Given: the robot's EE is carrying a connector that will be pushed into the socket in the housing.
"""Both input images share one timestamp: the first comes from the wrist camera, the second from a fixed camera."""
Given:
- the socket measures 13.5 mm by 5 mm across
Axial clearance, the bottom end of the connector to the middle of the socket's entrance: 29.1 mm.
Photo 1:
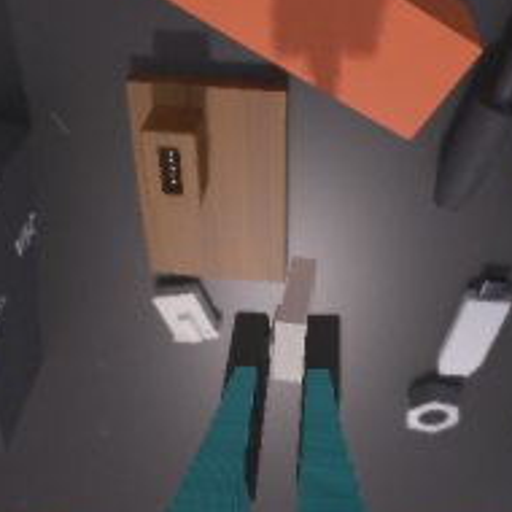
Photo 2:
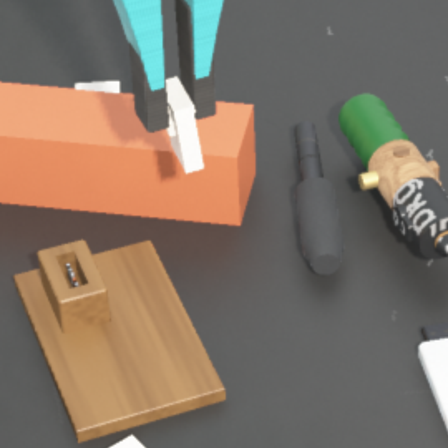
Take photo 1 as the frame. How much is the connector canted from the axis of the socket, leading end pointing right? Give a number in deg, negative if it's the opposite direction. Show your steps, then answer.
Leading end at (303, 283)
10 mm back along its center line: (296, 317)
If it were straight, that would be at (300, 321)
The difference has a component of 5.1 px left
At about 5.58 px/mm, that's 5.1 / 5.58 = 0.9 mm
Its tail end leans asin(0.9 / 10) = 5° that way, so its leading end points right
Answer: 5
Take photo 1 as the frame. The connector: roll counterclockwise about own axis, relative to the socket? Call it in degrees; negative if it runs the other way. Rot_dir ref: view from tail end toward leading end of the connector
-2
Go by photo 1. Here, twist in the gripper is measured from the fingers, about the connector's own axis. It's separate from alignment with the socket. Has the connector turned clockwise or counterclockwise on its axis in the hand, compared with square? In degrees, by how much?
clockwise, 5°
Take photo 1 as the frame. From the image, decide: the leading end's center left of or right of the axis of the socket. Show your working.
Leading end at (303, 283), socket at (170, 171)
Gap along the axis ≈ 29.1 mm
Pushed straight in, it lands at (310, 191)
Its miss has a component of 141.4 px right
Scale that way ≈ 4.47 px/mm
Offset = 141.4 / 4.47 = 31.6 mm
Answer: right
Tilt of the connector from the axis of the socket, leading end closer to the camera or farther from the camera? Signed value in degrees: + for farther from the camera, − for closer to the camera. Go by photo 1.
4
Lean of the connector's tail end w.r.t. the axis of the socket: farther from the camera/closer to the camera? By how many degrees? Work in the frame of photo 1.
closer, 4°
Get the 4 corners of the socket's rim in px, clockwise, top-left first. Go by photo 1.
(157, 145), (179, 147), (183, 196), (162, 194)
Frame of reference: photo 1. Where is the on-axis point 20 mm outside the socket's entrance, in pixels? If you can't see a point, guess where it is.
(149, 228)
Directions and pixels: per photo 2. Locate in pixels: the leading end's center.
(187, 157)
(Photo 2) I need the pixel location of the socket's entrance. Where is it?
(71, 269)
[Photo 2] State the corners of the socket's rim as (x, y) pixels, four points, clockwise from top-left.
(55, 255), (74, 251), (88, 283), (69, 288)
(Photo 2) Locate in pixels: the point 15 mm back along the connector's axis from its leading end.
(178, 108)
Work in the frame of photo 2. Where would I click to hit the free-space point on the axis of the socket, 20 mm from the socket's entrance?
(63, 209)
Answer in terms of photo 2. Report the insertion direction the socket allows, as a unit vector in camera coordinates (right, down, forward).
[-0.02, 0.76, 0.65]
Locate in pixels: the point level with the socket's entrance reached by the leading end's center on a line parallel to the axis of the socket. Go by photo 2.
(193, 245)
